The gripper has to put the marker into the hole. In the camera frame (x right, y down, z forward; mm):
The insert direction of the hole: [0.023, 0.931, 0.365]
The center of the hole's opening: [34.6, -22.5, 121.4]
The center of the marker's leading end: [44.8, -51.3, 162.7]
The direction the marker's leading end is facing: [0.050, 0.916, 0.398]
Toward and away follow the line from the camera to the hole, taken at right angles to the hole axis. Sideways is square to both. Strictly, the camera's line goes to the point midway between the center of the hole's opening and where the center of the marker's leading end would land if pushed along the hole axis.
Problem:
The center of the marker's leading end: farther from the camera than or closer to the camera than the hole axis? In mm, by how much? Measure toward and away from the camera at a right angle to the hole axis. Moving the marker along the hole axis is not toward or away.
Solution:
farther, 50.1 mm

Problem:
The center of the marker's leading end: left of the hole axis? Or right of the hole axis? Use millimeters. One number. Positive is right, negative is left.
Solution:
-2.7

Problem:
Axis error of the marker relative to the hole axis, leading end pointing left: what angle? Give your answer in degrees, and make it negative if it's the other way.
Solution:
-1

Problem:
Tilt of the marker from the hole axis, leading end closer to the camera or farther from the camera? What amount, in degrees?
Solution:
farther, 2°
